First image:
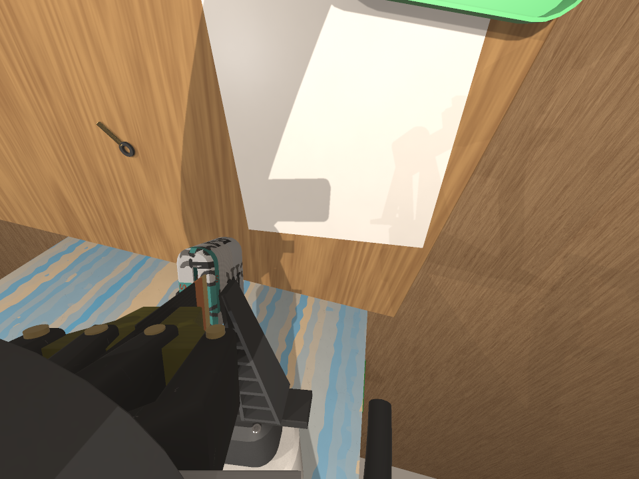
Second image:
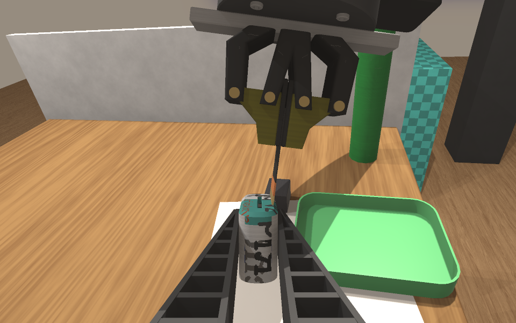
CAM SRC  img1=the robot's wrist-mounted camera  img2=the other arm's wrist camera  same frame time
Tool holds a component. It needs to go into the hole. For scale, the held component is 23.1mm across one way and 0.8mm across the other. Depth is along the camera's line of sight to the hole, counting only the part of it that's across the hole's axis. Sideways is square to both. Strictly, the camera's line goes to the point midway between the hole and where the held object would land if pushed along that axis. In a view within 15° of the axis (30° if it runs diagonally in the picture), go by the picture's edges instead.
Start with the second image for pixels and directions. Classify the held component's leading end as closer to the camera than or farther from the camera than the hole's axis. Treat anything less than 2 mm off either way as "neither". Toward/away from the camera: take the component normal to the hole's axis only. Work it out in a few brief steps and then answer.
The second image: tip at (271, 199), hole at (259, 201)
The first image: tip at (207, 300), hole at (197, 294)
Let g be the gap along the axis, d the offset away from the second image's camera, and s the offset to the right in the second image
s ≈ 5.6 mm
In the second image it looks 1.3 mm out along the axis: 0.97 g + 0.23 d = 1.3
In the first image it looks 4.4 mm across the axis (down is positive): -0.82 d + 0.57 s = 4.4
Solving: g = 1.7 mm, d = -1.5 mm
Answer: neither
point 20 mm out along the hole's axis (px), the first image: (165, 315)
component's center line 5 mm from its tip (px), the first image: (202, 305)
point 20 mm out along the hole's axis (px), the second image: (260, 160)
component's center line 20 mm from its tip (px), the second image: (276, 157)
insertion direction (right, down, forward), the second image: [0.00, 1.00, 0.10]
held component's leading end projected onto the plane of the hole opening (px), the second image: (271, 202)
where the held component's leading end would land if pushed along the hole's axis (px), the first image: (209, 298)
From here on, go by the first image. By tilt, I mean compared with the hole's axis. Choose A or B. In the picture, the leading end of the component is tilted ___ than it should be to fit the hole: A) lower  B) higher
B
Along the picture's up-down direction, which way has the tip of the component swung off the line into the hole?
Upward
